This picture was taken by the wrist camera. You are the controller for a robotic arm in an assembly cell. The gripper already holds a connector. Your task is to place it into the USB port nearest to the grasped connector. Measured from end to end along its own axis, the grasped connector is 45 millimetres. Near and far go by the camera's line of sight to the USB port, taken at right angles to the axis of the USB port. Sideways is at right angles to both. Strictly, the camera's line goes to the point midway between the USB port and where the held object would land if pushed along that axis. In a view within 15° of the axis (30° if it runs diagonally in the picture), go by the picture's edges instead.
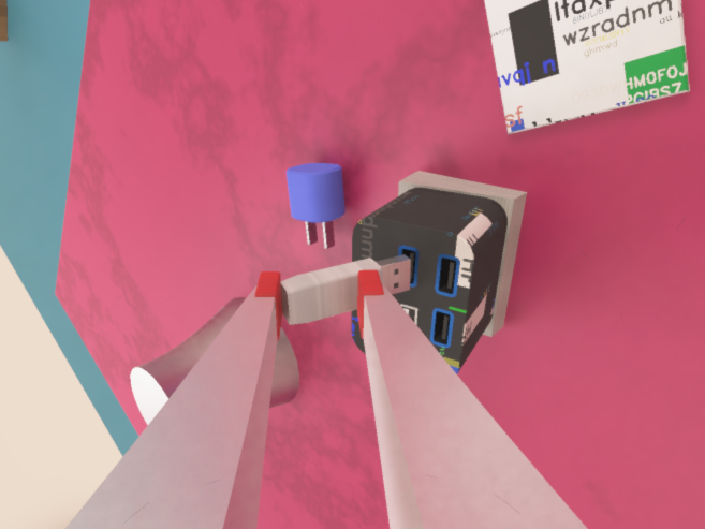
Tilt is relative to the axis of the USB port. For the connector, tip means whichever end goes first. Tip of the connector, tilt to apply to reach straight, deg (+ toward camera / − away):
-25°

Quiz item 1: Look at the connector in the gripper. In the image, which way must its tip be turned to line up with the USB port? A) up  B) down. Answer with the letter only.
A

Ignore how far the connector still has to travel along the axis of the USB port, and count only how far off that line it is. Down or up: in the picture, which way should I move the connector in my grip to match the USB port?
up
